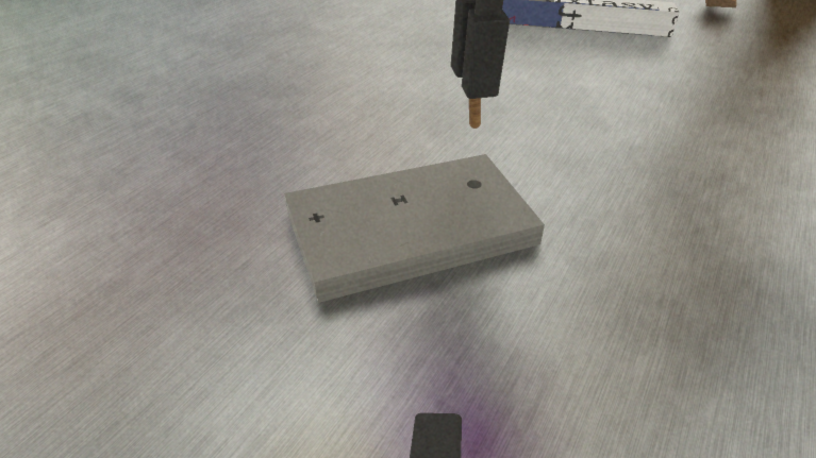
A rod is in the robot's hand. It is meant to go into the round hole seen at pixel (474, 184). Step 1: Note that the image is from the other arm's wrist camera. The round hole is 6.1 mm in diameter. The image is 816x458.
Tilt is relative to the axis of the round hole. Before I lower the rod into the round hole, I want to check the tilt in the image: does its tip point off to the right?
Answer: Yes
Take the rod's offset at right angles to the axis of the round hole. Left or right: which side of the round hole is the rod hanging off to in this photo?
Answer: left
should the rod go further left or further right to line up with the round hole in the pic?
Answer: further right
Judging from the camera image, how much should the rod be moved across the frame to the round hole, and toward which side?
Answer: 1.5 mm toward the right
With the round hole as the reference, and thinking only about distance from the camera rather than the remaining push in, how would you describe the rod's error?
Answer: Further from the camera than the target
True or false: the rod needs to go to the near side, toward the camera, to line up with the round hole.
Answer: True
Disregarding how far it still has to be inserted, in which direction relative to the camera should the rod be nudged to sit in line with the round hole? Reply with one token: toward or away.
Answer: toward
